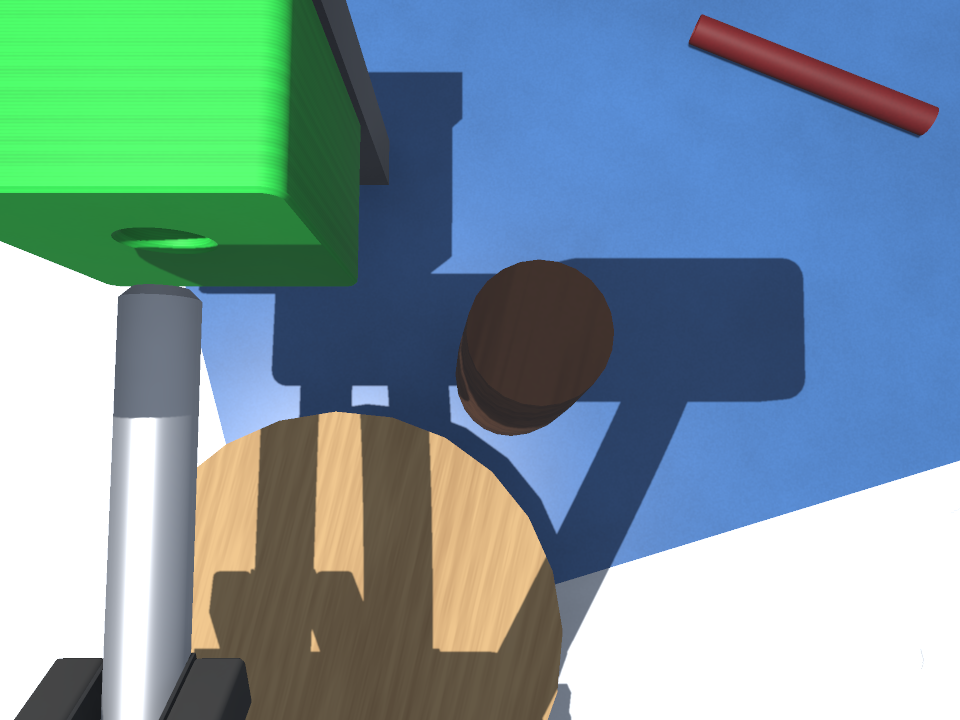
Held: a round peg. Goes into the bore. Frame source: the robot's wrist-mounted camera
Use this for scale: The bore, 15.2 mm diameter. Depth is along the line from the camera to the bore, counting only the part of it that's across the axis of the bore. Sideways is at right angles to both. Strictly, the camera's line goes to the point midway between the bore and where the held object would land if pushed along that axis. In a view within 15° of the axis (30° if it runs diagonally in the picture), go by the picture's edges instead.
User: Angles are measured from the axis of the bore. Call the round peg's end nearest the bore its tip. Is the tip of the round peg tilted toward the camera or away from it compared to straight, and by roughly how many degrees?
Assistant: Toward the camera, 2°
